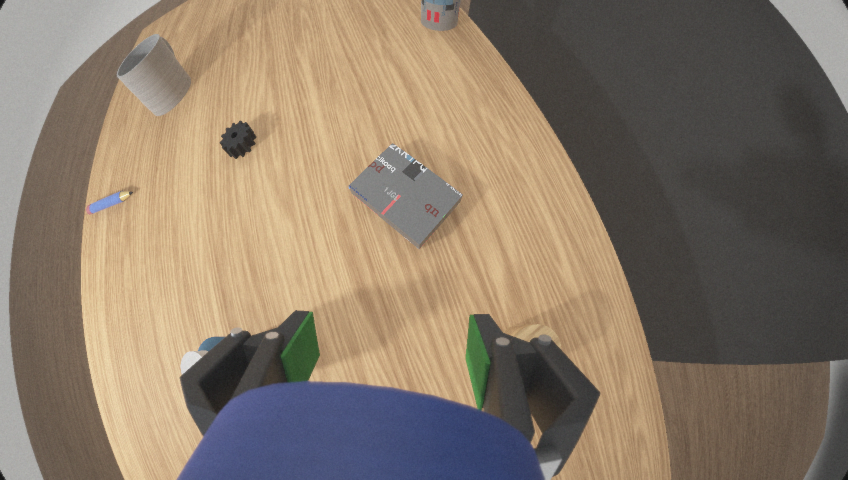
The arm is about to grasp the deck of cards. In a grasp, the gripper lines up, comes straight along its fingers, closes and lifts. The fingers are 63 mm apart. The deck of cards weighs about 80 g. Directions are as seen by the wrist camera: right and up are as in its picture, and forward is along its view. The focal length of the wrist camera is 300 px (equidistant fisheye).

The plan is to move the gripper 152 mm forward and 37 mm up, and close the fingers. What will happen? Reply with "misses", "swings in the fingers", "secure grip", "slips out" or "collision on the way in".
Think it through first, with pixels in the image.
Open fingertips: (373, 243) and (443, 243)
Their height above the table: 11 mm
Way in: clear.
The fingers overlap it by 7 mm from their tips.
They meet a corner or a slope.
That's too steep for friction to hold.
Answer: slips out
